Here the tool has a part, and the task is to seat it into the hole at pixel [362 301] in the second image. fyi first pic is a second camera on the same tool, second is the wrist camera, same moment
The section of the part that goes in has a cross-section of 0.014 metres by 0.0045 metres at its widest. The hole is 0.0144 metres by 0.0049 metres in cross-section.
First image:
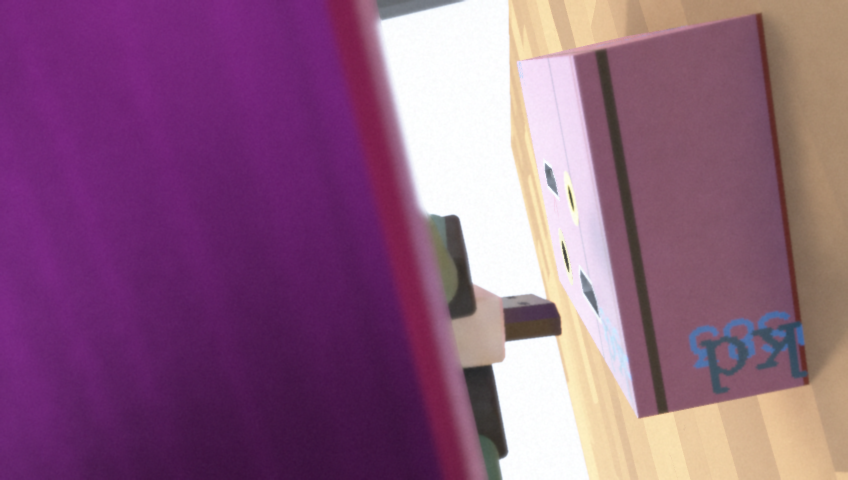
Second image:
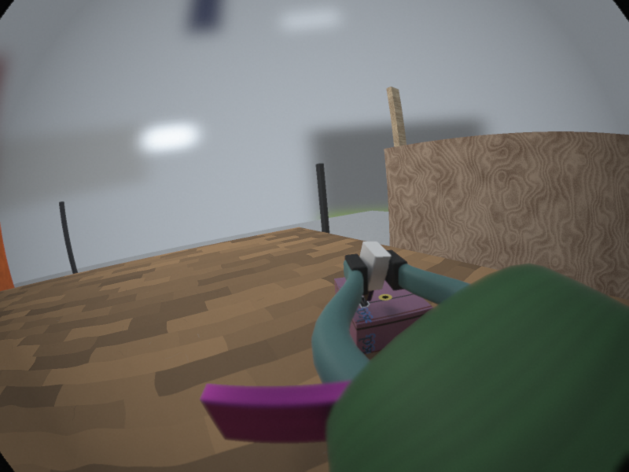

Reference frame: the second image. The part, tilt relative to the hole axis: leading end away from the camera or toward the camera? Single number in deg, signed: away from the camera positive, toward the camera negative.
9.6
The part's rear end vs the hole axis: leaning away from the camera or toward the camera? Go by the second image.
toward
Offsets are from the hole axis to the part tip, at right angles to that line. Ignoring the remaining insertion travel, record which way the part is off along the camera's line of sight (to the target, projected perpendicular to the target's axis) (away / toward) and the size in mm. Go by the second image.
Toward, 5.6 mm
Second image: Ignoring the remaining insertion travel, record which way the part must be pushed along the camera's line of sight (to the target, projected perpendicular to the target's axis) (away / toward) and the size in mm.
Away, 5.6 mm
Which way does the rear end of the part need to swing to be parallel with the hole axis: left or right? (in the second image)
left
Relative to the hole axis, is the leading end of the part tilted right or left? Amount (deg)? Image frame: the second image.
left, 12.6°
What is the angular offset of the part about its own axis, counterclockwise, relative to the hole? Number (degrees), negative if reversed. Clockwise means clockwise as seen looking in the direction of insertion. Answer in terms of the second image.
6.5
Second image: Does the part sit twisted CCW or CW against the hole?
It sits twisted 6.5° CCW.
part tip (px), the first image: x=545, y=311
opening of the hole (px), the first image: x=588, y=290
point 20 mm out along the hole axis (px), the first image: x=465, y=316
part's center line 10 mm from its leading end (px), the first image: x=481, y=319
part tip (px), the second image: x=365, y=294
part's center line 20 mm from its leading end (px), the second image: x=372, y=265
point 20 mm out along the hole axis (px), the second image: x=361, y=271
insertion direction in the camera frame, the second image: [0.09, 0.97, 0.20]
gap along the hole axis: 7.9 mm
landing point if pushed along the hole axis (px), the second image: x=365, y=305
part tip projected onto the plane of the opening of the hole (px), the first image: x=596, y=301
